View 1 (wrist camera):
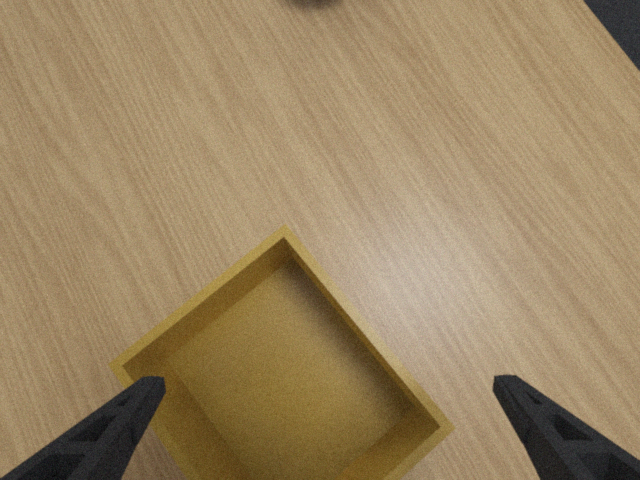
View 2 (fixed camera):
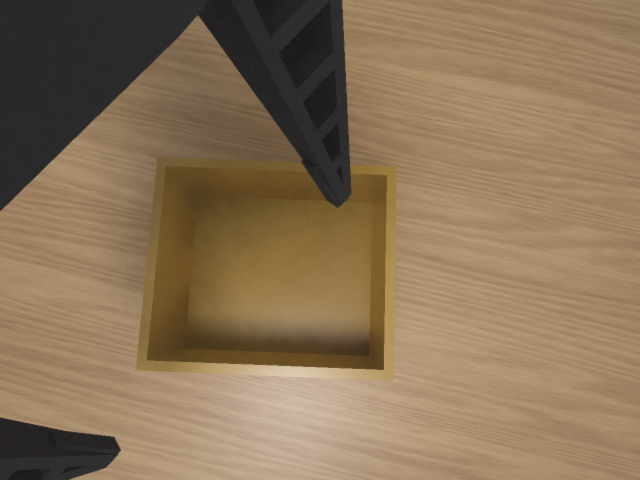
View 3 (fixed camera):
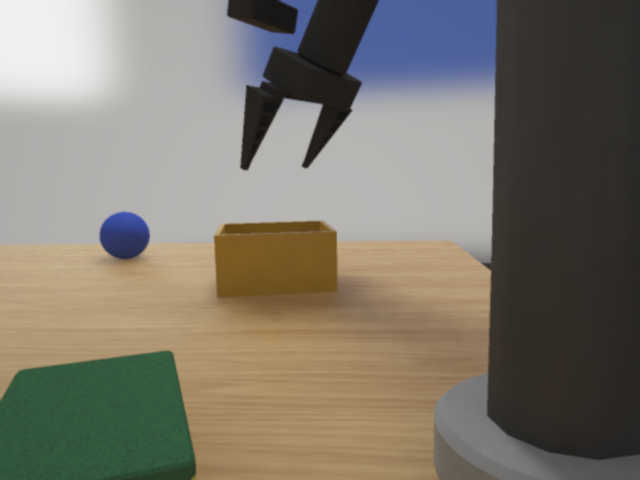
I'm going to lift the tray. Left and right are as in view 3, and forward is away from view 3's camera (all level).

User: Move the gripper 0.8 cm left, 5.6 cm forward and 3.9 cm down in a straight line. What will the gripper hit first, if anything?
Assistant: Nothing
